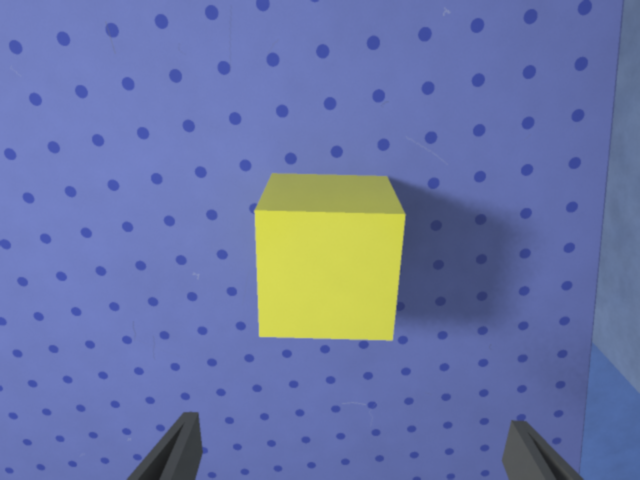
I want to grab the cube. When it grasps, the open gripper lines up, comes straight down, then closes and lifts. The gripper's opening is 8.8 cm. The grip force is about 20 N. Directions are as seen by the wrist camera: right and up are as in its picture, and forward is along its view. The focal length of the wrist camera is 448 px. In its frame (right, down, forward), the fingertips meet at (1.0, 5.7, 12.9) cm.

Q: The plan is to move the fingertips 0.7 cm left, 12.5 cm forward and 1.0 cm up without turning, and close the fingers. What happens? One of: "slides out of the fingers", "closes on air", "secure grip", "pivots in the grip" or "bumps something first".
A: closes on air
